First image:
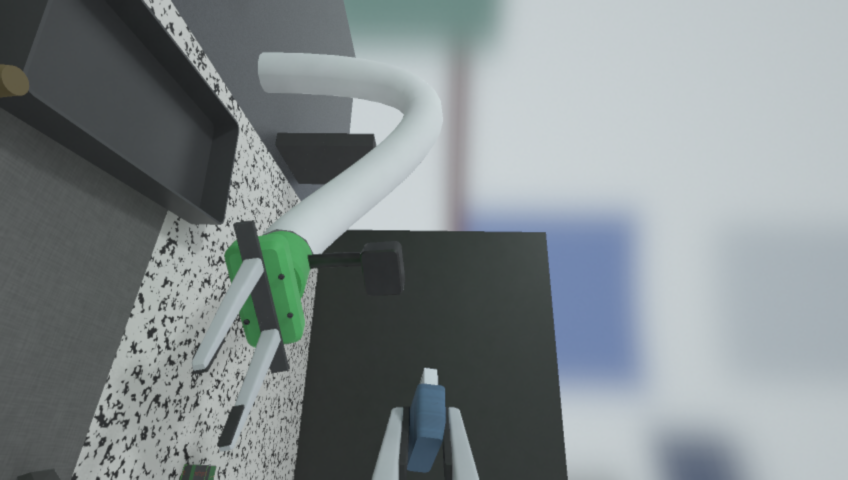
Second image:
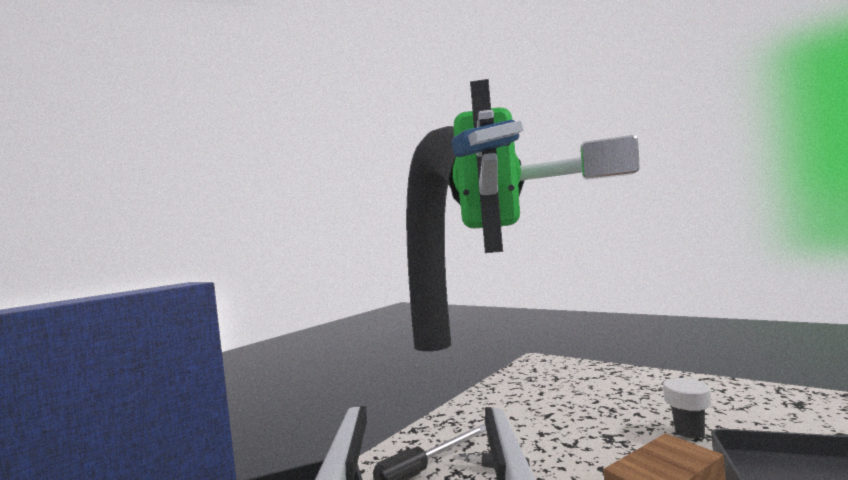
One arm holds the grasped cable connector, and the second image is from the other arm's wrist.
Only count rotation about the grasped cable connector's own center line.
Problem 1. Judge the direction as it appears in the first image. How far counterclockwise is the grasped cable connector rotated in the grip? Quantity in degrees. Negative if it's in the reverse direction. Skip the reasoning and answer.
-10.8
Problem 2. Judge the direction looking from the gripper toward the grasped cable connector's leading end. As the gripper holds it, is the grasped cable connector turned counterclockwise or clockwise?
clockwise
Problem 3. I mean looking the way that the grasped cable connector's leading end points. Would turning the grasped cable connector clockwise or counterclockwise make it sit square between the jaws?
counterclockwise
